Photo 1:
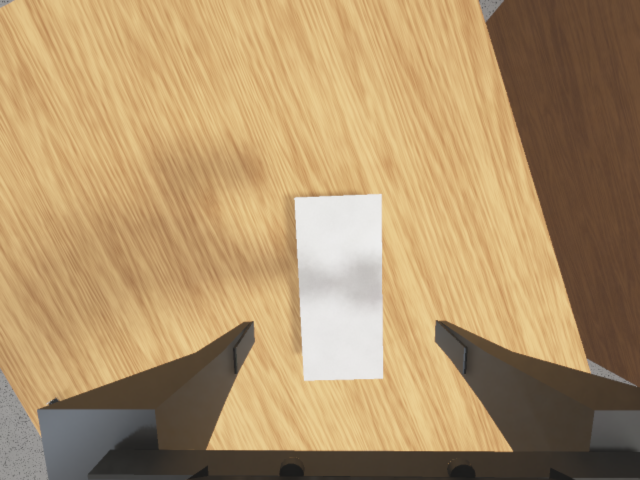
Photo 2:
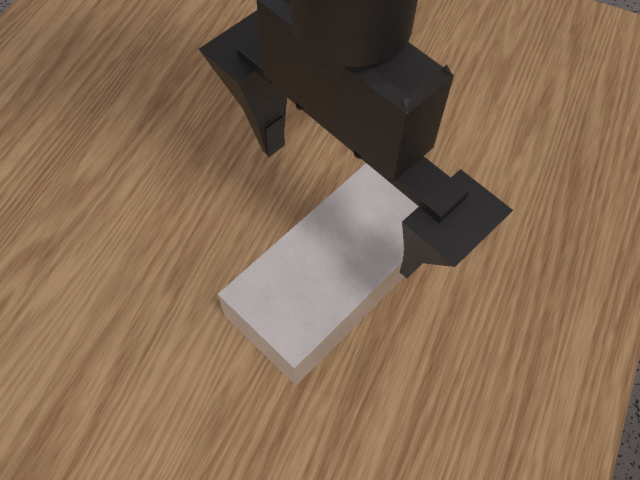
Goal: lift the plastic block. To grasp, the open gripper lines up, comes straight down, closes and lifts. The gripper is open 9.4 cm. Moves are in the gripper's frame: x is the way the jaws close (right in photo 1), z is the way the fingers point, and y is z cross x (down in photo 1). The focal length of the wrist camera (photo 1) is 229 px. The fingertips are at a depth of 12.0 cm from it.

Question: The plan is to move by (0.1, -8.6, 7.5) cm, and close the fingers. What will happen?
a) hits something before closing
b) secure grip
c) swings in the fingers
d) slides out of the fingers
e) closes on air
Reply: e

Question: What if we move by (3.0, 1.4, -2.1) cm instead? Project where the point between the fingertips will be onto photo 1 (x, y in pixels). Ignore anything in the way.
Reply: (417, 384)

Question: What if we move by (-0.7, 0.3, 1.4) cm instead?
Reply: (330, 323)
